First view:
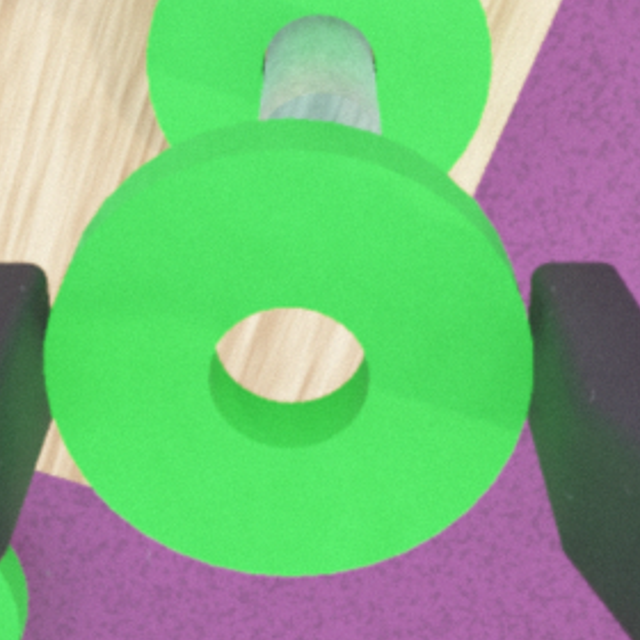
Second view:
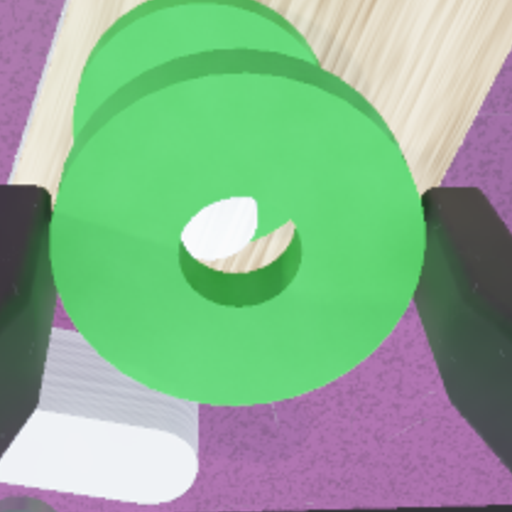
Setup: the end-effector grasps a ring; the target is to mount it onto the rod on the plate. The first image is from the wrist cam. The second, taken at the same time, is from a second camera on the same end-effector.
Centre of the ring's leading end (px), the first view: [290, 336]
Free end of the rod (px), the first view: [319, 155]
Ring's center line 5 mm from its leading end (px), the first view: [289, 361]
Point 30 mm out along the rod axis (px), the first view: [319, 273]
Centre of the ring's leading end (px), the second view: [237, 221]
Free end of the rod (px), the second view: [210, 217]
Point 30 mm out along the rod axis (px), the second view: [216, 326]
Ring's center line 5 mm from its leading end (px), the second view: [239, 240]
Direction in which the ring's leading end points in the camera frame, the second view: [-0.10, -0.53, 0.84]
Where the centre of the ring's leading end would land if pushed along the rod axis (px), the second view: [230, 150]
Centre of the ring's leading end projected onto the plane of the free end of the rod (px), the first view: [294, 244]
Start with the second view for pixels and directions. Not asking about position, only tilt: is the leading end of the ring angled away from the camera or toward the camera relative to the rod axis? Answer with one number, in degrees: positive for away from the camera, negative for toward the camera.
0.0
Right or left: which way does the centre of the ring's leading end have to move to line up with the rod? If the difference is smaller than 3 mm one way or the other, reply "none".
Left
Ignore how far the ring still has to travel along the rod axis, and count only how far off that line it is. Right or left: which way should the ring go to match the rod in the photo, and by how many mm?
Left, 4 mm
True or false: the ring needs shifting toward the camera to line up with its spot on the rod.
False
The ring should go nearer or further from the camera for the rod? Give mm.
Further, 10 mm.
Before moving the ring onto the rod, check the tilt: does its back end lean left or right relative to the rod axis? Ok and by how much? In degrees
0.0°
